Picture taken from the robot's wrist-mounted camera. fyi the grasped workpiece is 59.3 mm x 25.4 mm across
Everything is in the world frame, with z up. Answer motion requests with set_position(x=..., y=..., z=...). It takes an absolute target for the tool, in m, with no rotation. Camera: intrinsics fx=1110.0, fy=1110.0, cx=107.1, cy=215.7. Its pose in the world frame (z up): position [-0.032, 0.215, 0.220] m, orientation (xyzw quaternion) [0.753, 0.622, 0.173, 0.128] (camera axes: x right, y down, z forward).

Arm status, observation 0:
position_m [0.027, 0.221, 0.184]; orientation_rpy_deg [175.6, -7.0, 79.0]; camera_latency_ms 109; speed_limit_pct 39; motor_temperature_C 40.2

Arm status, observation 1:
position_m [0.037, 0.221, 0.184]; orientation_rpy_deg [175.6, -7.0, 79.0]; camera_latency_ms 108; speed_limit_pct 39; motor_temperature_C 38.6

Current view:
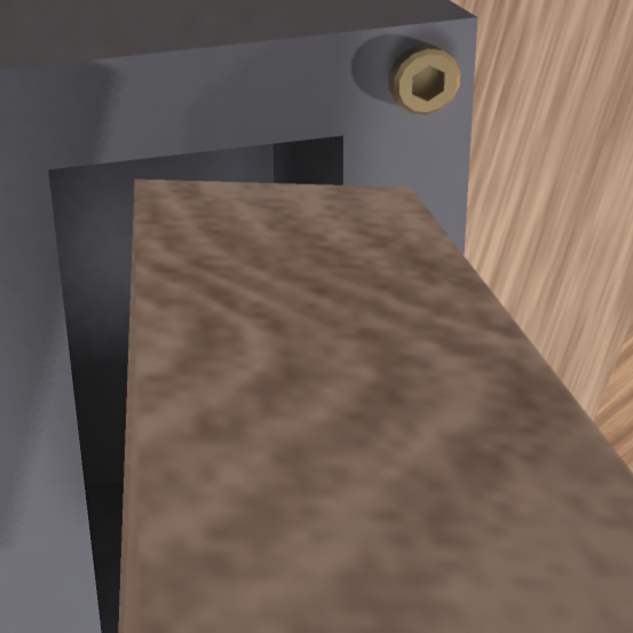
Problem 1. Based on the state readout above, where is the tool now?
[0.037, 0.221, 0.184]
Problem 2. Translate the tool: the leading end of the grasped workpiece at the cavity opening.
set_position(x=0.040, y=0.219, z=0.172)
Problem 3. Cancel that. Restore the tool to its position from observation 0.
set_position(x=0.027, y=0.221, z=0.184)
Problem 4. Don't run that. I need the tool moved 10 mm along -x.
set_position(x=0.027, y=0.221, z=0.184)
